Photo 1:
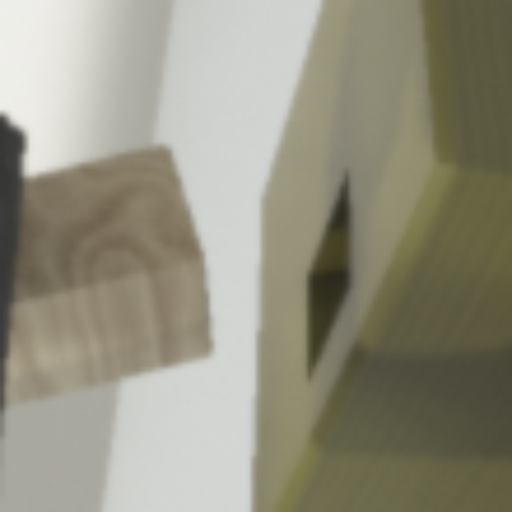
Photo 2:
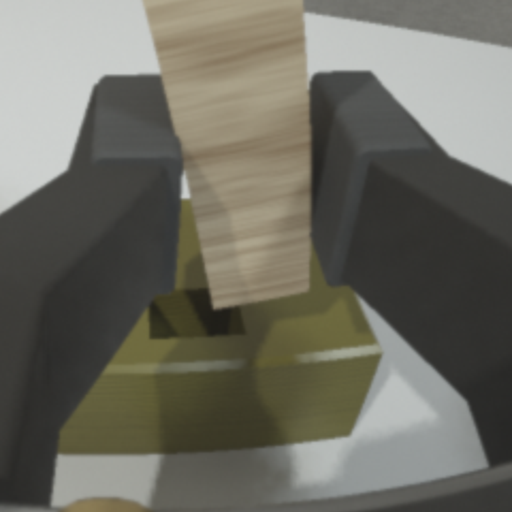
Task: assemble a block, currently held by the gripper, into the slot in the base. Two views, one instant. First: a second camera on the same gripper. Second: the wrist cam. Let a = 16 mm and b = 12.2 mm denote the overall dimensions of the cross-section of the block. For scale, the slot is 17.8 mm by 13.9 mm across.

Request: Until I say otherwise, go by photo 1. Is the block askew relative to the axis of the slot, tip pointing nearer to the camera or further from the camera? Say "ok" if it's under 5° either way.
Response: ok
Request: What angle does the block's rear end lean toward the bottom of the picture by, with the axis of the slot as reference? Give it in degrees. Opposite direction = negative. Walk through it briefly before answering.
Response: Tip at (193, 252)
10 mm back along its center line: (81, 279)
If it were straight, that would be at (79, 236)
The difference has a component of 42.7 px toward the bottom of the picture
At about 11.58 px/mm, that's 42.7 / 11.58 = 3.7 mm
Its rear end leans asin(3.7 / 10) = 22° that way, so its tip points toward the top of the picture
=> 22
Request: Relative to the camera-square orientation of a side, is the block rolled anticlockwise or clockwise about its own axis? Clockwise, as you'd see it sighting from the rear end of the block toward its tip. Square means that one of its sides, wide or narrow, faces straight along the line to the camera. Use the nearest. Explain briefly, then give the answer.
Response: Across its tip, its midline runs from (178, 202) to (209, 304)
Square to the camera, that would run from (178, 189) to (208, 314)
So it's rolled about 34° anticlockwise
=> Anticlockwise
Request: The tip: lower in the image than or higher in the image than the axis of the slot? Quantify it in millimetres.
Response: Higher, 0.7 mm
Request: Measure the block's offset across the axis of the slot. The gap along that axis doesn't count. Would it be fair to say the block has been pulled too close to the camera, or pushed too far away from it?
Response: pulled
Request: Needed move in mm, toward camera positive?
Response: -10.8 mm
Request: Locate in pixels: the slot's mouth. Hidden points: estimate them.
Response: (328, 278)
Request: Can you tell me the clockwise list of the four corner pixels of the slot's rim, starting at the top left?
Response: (349, 164), (351, 284), (307, 387), (308, 273)
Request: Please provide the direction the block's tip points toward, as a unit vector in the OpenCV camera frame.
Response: [0.97, -0.23, 0.10]
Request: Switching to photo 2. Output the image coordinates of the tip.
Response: (256, 272)
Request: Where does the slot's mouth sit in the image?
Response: (194, 312)
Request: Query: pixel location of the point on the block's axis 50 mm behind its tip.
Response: (226, 39)
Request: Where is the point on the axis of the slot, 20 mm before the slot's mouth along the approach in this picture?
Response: (202, 227)
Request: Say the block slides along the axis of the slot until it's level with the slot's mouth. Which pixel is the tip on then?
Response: (246, 330)
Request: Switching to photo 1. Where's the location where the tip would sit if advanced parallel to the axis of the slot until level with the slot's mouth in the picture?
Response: (352, 274)
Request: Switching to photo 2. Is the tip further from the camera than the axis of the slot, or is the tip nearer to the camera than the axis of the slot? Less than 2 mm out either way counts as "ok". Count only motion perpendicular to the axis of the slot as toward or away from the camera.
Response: Nearer
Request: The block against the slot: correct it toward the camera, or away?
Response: away
